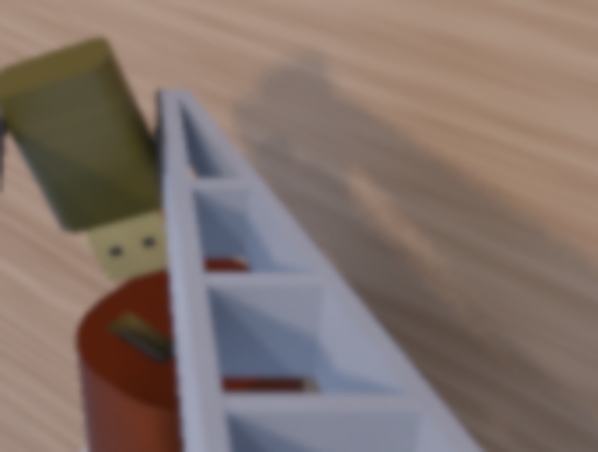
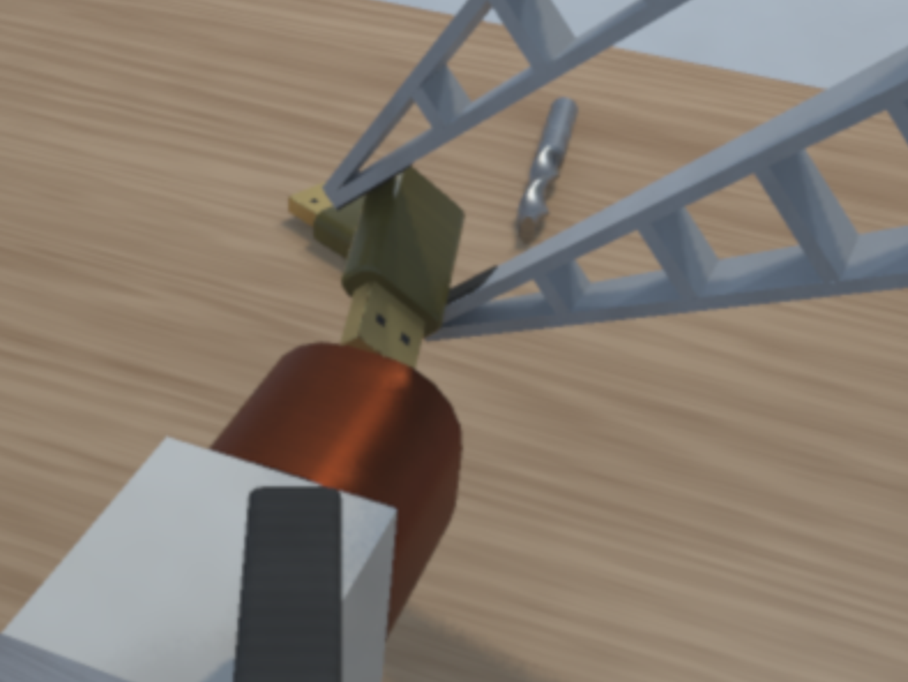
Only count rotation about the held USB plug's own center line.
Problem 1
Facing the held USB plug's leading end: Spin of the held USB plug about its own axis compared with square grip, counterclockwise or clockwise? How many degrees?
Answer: 3.3° counterclockwise
